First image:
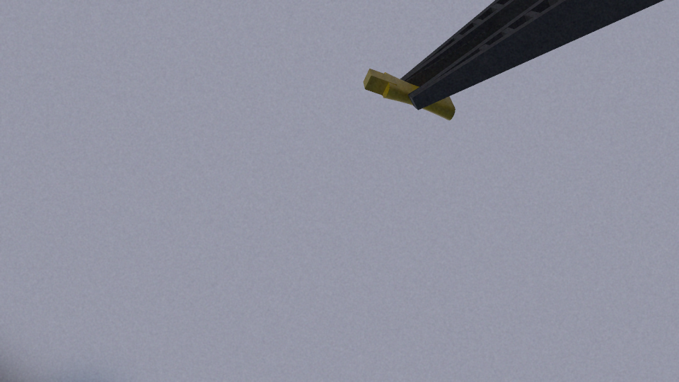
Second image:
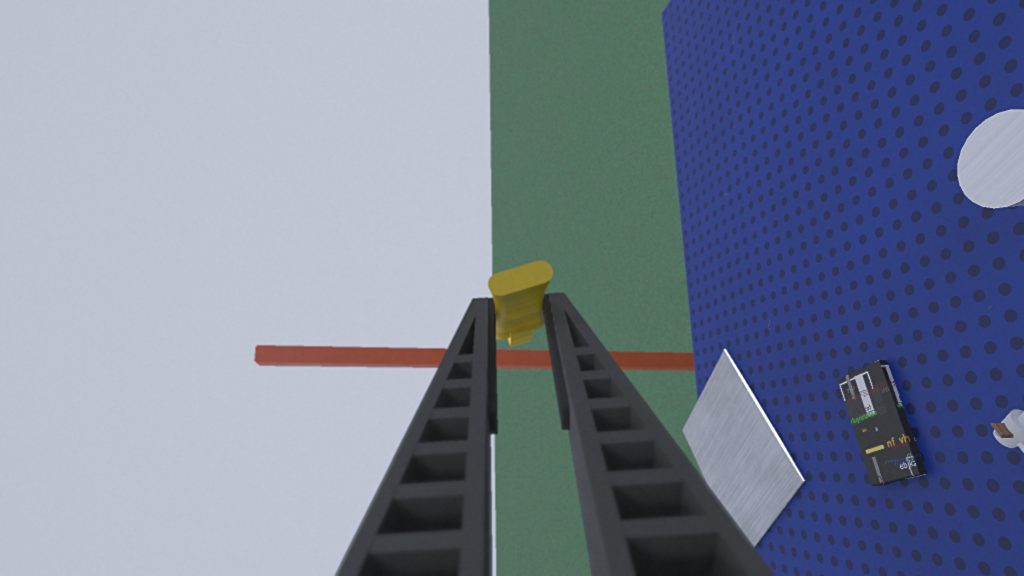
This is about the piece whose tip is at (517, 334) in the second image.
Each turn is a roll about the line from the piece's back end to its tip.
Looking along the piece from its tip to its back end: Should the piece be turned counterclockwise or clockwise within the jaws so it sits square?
counterclockwise
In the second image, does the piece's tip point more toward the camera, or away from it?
away
